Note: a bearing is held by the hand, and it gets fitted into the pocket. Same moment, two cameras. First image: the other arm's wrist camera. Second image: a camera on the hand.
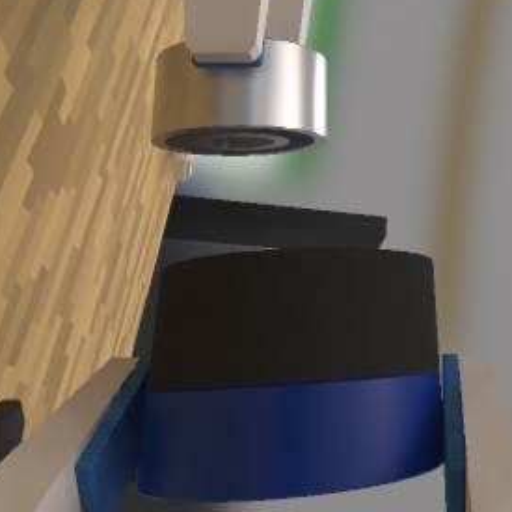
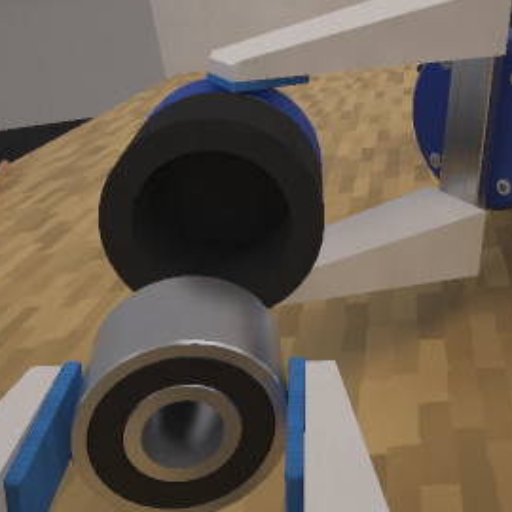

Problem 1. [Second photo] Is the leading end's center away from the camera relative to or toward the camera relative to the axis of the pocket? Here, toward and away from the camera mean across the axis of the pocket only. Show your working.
The second photo: leading end at [187, 358], pocket at [212, 224]
The first photo: leading end at [242, 142], pocket at [302, 269]
Let g be the gap along the axis, d the offset away from the second photo's camera, and s the offset to the right in the second photo
s ≈ 2.1 mm
In the second photo it looks 21.3 mm out along the axis: 0.5 g + 0.86 d - 0.01 s = 21.3
In the first photo it looks 22.4 mm out along the axis: 0.99 g - 0.05 d + 0.12 s = 22.4
Solving: g = 22.9 mm, d = 11.4 mm
Final answer: away
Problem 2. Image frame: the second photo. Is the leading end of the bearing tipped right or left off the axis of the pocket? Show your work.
Leading end at [187, 358]
10 mm back along its center line: [185, 406]
If it were straight, that would be at [175, 406]
The difference has a component of 9.3 px right
At about 6.76 px/mm, that's 9.3 / 6.76 = 1.4 mm
Its tail end leans asin(1.4 / 10) = 8° that way, so its leading end points left
Final answer: left
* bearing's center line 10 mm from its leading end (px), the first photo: [243, 89]
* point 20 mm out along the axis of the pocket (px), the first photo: [305, 153]
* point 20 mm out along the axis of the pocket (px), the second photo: [194, 286]
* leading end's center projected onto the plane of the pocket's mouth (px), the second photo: [208, 276]
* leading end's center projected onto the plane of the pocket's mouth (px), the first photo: [232, 274]
